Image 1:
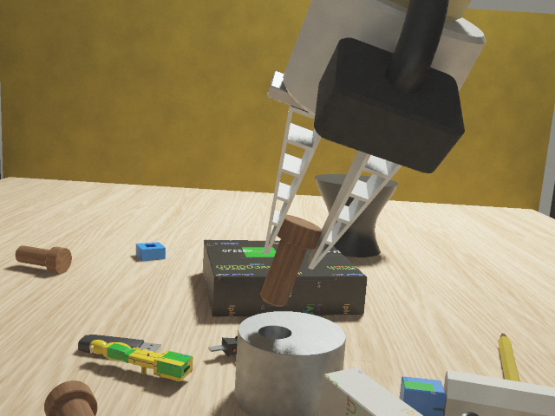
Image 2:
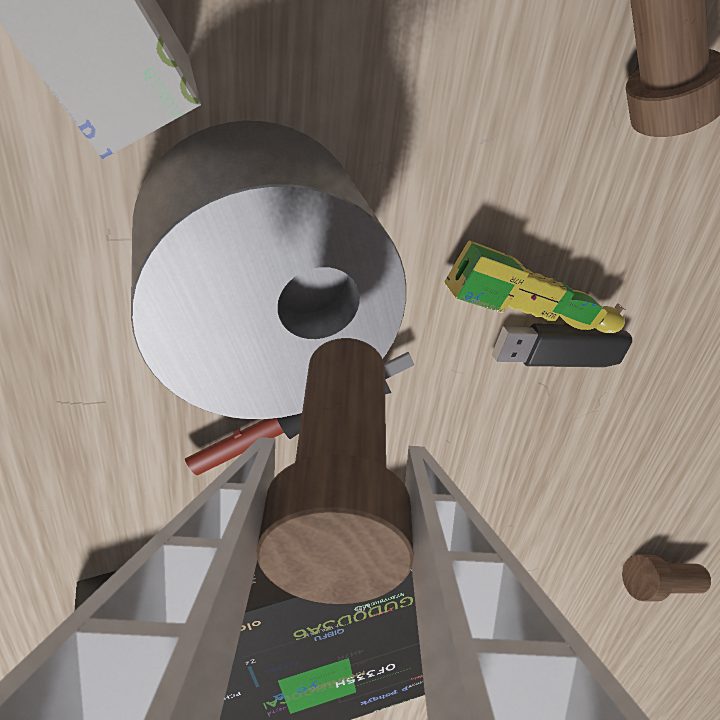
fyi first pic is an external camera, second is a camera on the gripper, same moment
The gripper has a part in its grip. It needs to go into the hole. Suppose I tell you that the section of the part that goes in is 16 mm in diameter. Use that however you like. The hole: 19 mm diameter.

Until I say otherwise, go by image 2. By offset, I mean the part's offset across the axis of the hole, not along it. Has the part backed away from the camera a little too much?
Yes
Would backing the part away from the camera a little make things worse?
Yes
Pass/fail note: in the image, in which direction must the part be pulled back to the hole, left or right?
Left
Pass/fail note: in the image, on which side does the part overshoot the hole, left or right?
Right
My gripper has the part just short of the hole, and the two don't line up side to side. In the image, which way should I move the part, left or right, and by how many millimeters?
Left, 1 mm
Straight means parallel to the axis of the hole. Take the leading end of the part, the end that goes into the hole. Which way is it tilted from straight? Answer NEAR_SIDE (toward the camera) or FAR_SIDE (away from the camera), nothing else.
FAR_SIDE
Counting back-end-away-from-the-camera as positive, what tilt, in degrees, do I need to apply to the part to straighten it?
6 degrees
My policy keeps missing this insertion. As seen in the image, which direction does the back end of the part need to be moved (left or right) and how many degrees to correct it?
Right, 16 degrees
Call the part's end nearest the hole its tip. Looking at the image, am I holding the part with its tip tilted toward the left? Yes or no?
No
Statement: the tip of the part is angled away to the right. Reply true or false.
true
